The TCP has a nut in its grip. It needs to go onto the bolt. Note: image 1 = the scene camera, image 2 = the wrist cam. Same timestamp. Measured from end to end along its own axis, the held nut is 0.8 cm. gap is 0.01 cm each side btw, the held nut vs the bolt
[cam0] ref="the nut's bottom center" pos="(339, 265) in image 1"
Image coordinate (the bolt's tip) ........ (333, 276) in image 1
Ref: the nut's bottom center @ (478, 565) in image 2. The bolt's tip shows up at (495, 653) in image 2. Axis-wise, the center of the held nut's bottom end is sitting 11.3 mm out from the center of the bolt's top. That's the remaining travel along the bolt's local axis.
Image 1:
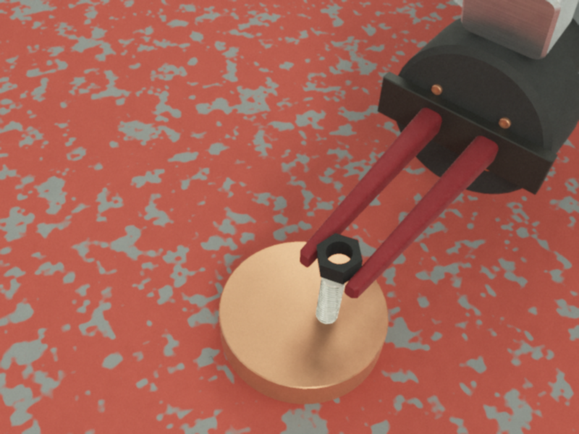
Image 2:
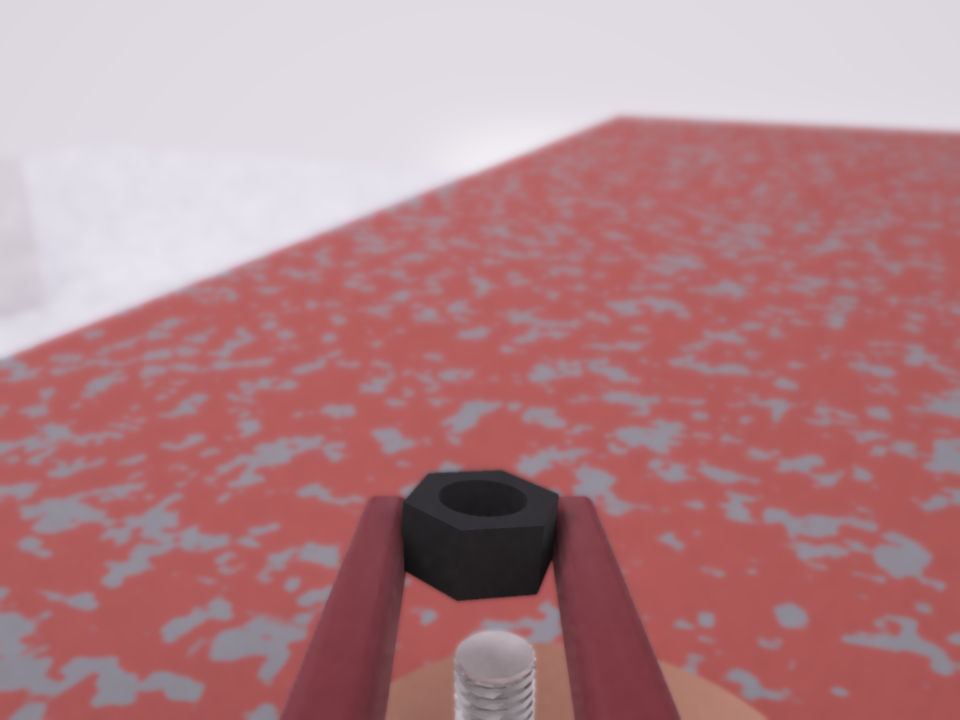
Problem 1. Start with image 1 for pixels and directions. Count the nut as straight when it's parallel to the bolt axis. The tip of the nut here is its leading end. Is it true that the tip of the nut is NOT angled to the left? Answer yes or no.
yes
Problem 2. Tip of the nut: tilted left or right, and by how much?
Right by 5.8°
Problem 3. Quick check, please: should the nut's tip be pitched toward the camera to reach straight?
Yes
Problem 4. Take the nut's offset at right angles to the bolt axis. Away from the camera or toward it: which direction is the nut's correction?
Away from the camera.
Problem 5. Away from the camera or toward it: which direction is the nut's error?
Toward the camera.
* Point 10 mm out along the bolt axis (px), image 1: (336, 262)
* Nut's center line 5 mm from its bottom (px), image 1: (339, 257)
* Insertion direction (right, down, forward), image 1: [-0.05, 0.65, 0.76]
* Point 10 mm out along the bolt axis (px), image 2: (495, 581)
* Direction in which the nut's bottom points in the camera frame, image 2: [-0.07, 0.96, 0.26]
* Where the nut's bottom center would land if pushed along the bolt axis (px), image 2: (478, 646)
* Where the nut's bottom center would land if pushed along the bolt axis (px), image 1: (335, 281)
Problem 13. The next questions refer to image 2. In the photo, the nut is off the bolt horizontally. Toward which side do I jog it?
The right side
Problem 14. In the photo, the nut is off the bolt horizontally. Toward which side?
The left side
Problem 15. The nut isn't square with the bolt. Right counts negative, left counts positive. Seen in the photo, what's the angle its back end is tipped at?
-3.7°
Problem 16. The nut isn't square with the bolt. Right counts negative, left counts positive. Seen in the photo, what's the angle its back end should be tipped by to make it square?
3.7°
